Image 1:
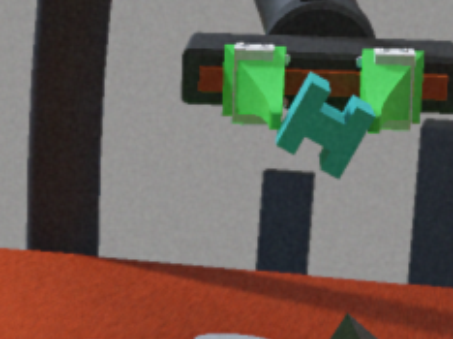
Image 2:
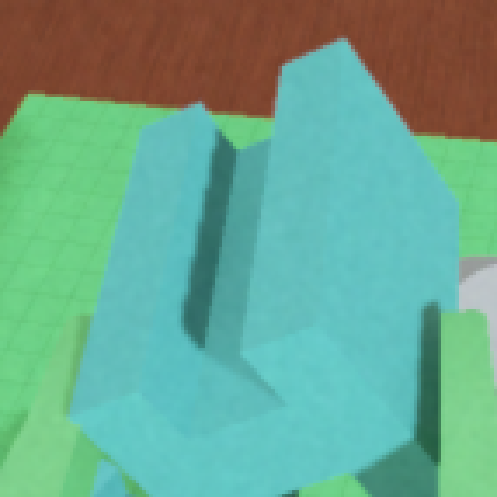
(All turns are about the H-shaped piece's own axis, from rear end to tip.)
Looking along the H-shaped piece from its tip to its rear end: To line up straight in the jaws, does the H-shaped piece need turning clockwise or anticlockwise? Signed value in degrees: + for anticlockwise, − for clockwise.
27
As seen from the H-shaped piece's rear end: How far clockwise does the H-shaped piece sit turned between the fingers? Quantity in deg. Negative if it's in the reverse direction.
-27
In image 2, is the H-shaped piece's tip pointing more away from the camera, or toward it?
away
